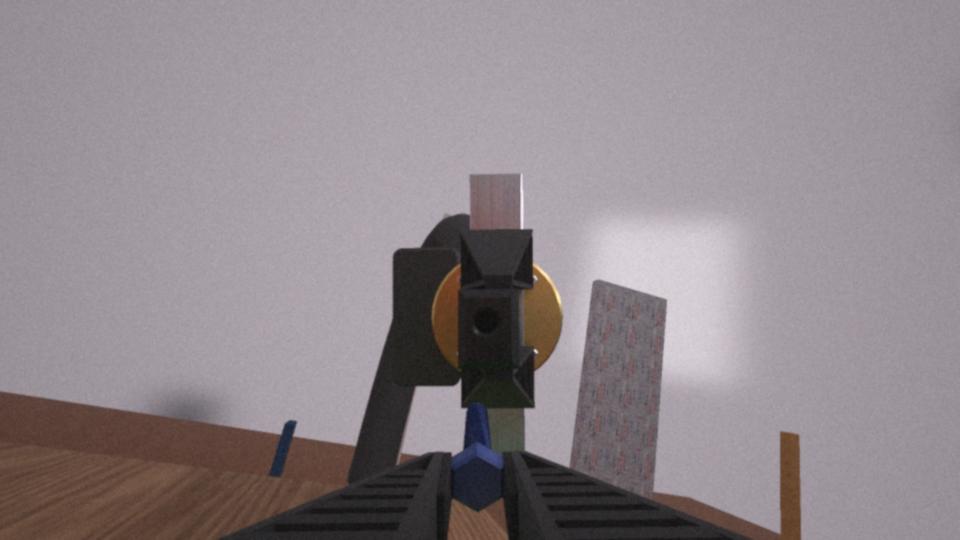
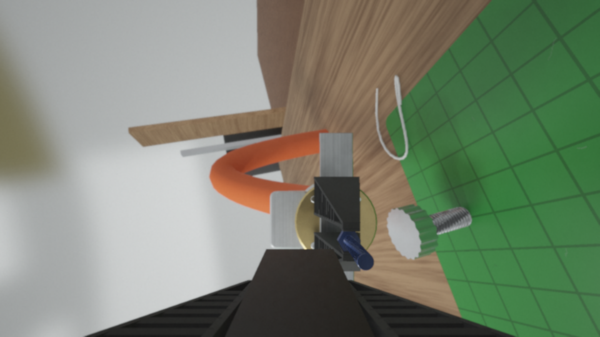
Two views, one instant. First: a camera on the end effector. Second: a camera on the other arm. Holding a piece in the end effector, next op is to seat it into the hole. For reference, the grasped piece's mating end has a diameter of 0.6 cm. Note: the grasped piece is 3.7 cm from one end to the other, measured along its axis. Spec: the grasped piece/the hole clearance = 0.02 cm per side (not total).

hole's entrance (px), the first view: [486, 322]
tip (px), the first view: [476, 413]
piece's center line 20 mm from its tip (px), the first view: [477, 443]
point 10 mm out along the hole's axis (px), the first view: [485, 324]
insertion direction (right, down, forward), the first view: [0.04, 0.04, 1.00]
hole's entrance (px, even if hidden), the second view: [293, 270]
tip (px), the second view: [365, 262]
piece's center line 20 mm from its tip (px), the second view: [354, 247]
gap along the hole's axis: 0.3 mm
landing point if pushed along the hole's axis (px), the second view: [366, 262]
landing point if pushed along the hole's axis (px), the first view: [477, 413]
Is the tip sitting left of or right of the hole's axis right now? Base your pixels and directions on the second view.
right
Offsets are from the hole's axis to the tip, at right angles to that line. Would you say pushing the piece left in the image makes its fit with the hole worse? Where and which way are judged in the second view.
No
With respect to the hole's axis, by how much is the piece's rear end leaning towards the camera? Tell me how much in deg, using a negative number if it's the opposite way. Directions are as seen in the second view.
-3
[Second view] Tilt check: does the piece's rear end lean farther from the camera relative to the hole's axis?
yes
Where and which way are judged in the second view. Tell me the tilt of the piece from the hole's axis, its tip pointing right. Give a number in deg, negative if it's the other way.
-1
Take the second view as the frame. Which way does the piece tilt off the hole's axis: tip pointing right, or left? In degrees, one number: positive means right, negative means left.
-1
